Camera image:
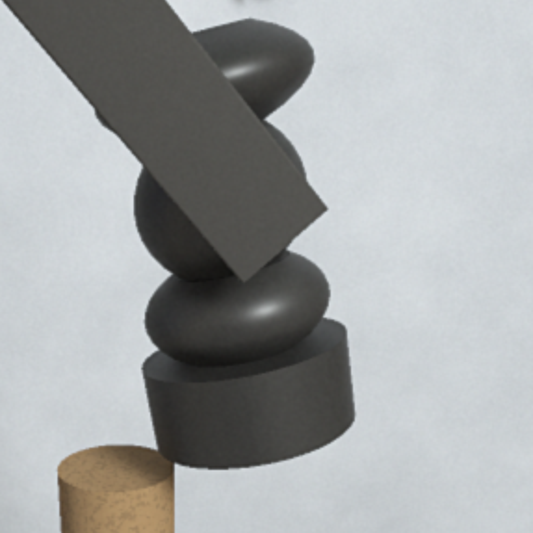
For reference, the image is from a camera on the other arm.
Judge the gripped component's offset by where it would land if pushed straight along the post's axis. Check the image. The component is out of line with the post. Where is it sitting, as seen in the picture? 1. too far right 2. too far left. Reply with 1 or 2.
1

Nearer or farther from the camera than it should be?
nearer

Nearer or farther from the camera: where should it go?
farther

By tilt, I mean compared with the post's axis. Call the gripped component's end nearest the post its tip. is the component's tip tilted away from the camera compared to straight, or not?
no

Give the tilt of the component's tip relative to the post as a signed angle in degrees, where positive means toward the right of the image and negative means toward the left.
+10°
